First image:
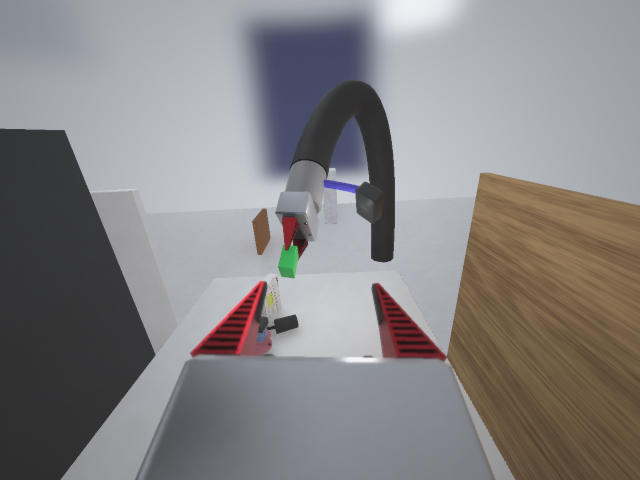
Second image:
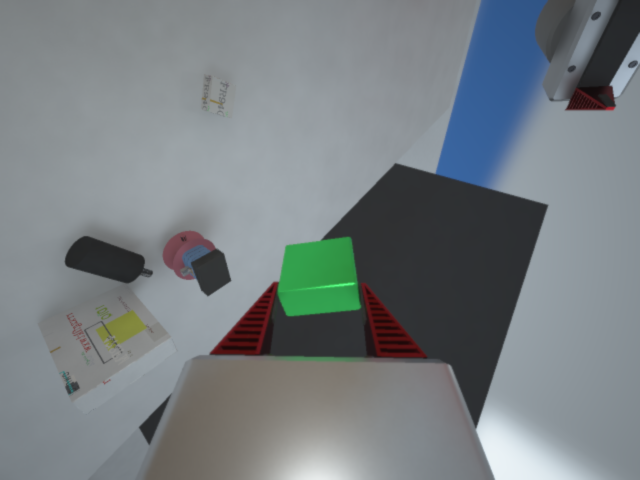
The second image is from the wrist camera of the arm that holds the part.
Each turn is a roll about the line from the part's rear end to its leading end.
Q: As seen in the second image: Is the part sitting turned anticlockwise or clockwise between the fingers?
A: anticlockwise
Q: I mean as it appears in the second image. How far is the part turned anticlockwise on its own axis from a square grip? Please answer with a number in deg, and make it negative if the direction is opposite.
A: 11
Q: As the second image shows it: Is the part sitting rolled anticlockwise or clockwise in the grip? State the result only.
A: anticlockwise
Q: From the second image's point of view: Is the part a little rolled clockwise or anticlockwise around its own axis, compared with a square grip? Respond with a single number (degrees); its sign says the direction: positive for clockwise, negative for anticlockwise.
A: -11
